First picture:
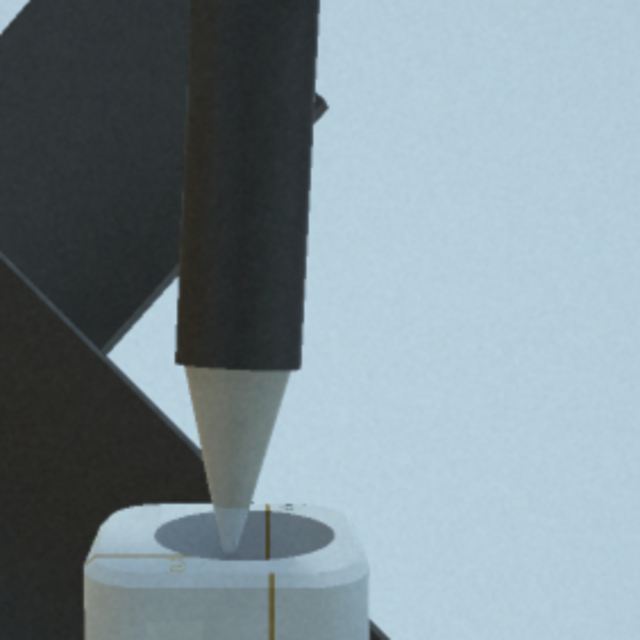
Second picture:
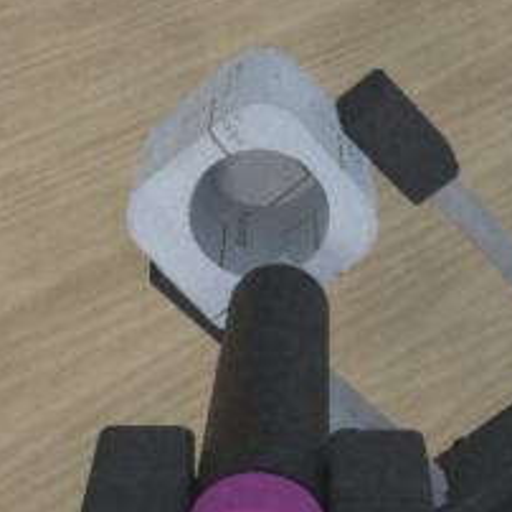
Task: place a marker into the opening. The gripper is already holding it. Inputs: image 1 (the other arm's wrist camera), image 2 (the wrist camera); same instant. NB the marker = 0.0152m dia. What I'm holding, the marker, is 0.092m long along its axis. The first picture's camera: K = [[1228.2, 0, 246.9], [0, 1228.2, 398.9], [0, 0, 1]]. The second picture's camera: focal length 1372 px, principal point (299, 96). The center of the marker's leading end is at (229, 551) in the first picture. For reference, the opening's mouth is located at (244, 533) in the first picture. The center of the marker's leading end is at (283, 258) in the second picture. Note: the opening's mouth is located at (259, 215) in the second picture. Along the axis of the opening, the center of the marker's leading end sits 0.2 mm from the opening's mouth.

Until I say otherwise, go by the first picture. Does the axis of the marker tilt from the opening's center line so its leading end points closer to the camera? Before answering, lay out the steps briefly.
If it were straight, the marker would be seen about 73° from end-on
It's seen about 78° from end-on
Its back end leans 78 - 73 = 5° farther from the camera, so its leading end points closer to the camera
Final answer: yes

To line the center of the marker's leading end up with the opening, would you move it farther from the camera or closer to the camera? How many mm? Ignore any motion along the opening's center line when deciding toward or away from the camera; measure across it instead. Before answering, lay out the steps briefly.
The first picture: leading end at (229, 551), opening at (244, 533)
The second picture: leading end at (283, 258), opening at (259, 215)
Let g be the gap along the axis, d the offset away from the first picture's camera, and s the offset to the right in the first picture
s ≈ -1.9 mm
In the first picture it looks -2.1 mm out along the axis: 0.96 g + 0.28 d = -2.1
In the second picture it looks 6.8 mm out along the axis: 0.42 g - 0.65 d - 0.64 s = 6.8
Solving: g = 0.3 mm, d = -8.4 mm
Final answer: farther, 8.4 mm

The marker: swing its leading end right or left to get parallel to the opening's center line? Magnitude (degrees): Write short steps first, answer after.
Leading end at (229, 551)
50 mm back along its center line: (248, 135)
If it were straight, that would be at (228, 131)
The difference has a component of 20.8 px right
At about 8.58 px/mm, that's 20.8 / 8.58 = 2.4 mm
Its back end leans asin(2.4 / 50) = 3° that way, so its leading end points left
Final answer: right, 3°
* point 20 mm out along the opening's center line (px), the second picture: (255, 270)
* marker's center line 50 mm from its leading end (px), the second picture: (270, 394)
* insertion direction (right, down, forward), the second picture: [0.00, -0.34, 0.94]
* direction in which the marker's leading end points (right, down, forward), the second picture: [0.02, -0.24, 0.97]
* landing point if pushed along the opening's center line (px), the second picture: (283, 257)
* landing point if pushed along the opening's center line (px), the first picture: (229, 553)
